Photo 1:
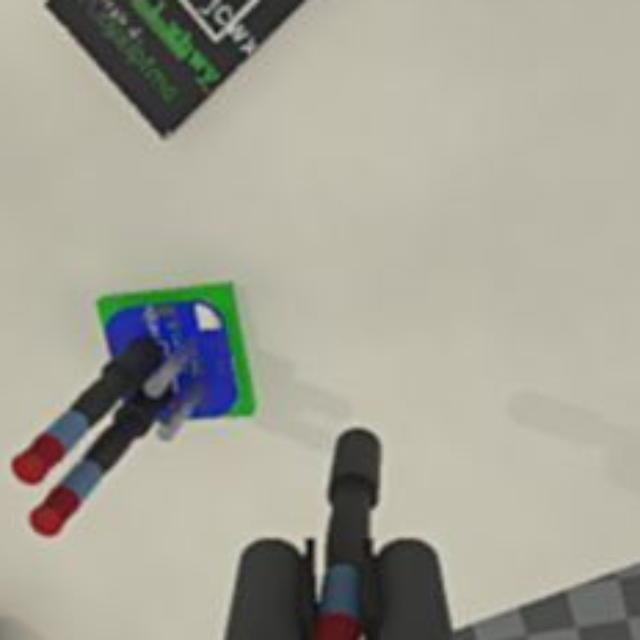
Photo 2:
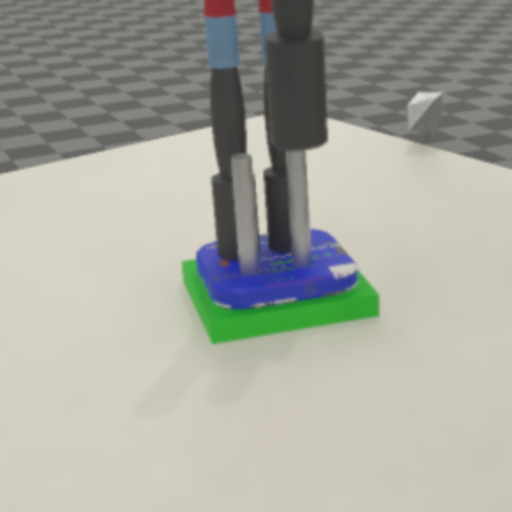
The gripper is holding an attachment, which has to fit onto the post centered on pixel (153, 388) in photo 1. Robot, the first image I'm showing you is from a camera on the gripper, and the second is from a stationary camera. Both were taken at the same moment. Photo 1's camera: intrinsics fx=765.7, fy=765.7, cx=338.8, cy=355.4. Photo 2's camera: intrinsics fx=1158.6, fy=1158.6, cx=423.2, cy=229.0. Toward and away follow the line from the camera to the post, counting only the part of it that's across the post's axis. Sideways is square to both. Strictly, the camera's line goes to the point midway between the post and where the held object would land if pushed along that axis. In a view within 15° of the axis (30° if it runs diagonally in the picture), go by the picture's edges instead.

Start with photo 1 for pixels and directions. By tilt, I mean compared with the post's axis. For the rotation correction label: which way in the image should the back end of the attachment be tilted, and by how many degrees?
Left, 3°
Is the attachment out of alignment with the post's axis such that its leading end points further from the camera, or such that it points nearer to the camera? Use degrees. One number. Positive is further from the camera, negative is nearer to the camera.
2
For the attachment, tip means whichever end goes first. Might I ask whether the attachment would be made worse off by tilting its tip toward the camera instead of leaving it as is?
No
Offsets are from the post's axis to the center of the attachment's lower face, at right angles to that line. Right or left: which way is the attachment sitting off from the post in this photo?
right
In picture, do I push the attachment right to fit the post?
No
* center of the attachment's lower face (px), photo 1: (358, 448)
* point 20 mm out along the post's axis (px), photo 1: (127, 418)
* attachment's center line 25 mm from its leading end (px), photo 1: (352, 500)
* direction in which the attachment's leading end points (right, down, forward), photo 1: [0.08, -0.36, 0.93]
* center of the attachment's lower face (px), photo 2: (299, 141)
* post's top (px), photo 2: (295, 149)
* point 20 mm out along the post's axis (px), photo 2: (291, 76)
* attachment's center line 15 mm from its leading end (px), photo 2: (296, 73)
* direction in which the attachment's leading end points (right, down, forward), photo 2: [0.01, 0.92, 0.39]
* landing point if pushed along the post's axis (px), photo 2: (304, 227)
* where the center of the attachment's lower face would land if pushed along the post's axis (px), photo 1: (365, 415)
